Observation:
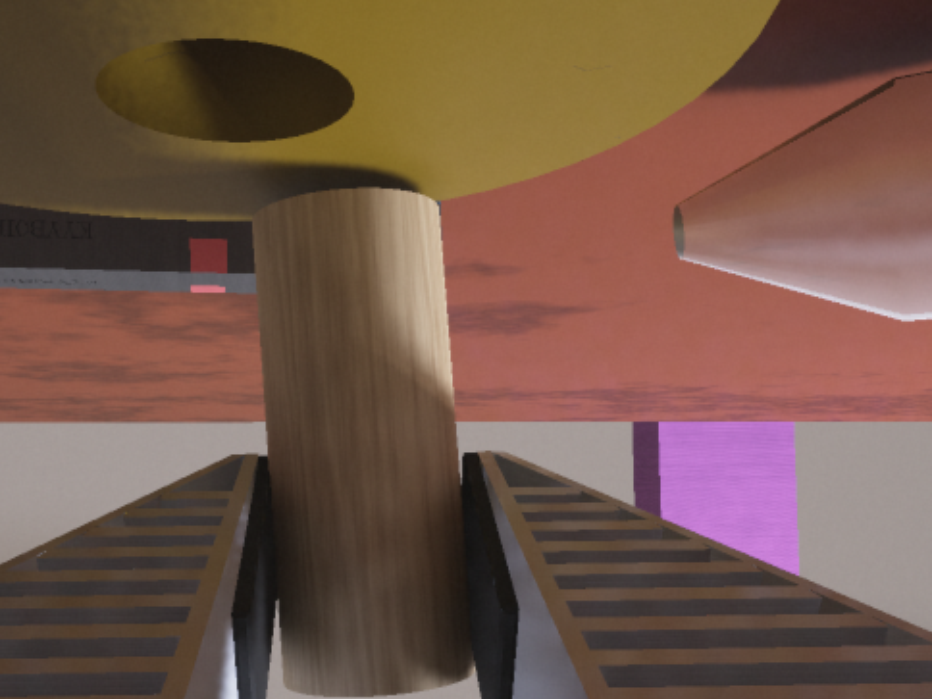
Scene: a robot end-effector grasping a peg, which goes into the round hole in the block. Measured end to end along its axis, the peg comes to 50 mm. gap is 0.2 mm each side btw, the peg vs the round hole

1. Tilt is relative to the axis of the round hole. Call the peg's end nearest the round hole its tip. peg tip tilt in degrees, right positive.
-4

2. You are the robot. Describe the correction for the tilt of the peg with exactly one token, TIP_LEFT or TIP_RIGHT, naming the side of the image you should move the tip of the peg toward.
TIP_RIGHT

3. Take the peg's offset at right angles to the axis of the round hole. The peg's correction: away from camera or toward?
Toward the camera.

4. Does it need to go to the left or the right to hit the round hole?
left
